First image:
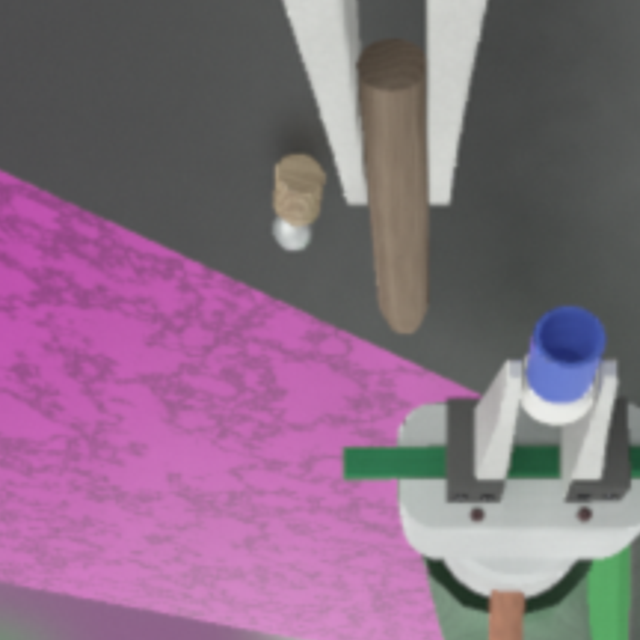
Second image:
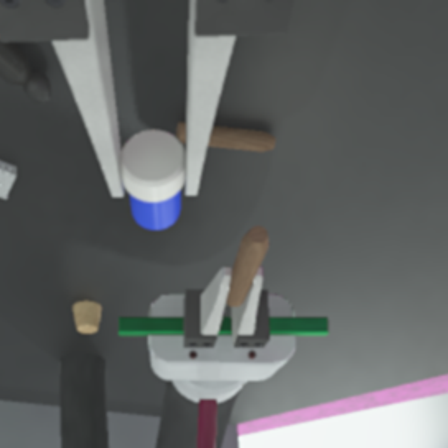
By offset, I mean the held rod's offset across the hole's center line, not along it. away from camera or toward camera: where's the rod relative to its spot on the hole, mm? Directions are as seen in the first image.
toward camera, 6.2 mm
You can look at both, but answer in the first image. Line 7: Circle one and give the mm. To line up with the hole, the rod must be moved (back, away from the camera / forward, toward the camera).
Back, away from the camera, 6.2 mm
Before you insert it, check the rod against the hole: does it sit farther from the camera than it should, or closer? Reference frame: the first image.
Closer
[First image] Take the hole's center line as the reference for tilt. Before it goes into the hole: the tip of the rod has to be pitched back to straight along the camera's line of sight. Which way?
Away from the lens
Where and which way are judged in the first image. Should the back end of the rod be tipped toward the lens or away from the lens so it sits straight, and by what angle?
Toward the lens, 3°
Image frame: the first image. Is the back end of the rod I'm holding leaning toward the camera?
No.
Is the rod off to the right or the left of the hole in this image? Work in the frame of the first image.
The left
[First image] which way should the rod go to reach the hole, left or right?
right
